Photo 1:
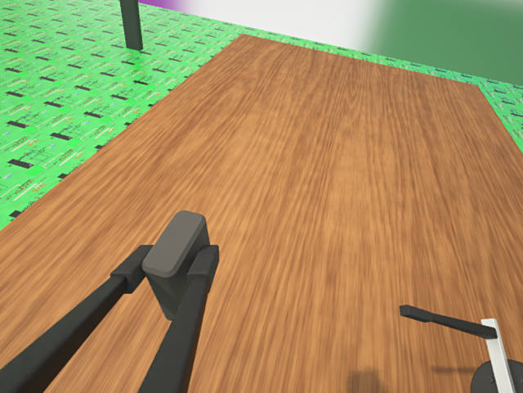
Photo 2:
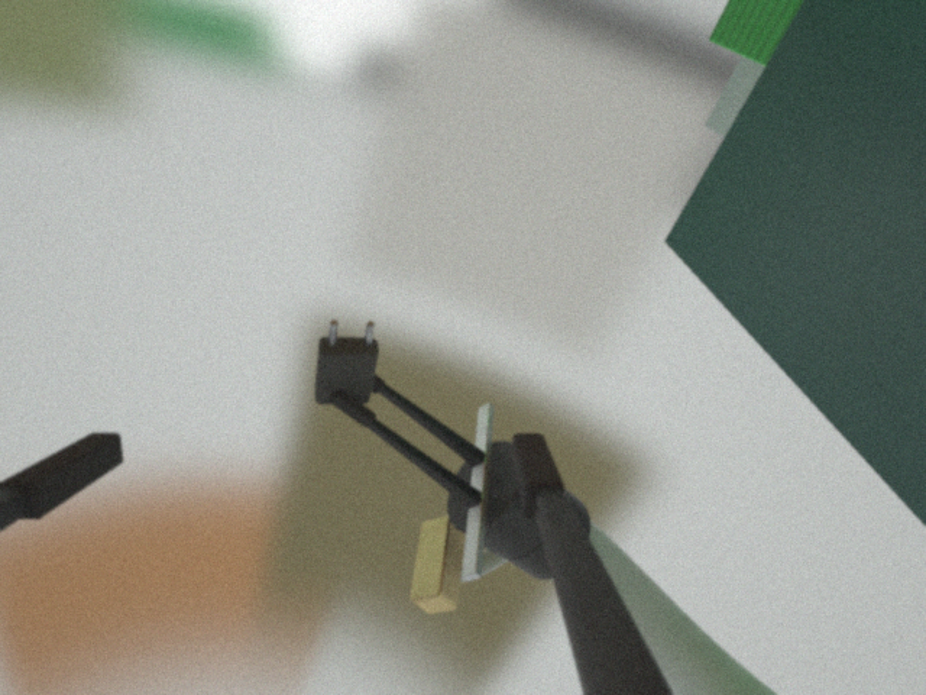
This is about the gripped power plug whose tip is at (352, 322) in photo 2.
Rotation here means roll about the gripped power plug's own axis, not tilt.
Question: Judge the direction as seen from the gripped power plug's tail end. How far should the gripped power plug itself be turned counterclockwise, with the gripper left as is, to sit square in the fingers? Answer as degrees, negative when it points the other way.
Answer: 18
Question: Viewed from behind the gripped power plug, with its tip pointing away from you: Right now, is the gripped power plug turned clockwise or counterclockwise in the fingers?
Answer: clockwise
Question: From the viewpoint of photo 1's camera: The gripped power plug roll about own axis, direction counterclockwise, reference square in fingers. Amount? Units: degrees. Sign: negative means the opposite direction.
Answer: -18
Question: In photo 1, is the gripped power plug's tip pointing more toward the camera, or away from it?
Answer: away
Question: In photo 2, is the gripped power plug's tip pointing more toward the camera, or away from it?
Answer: toward
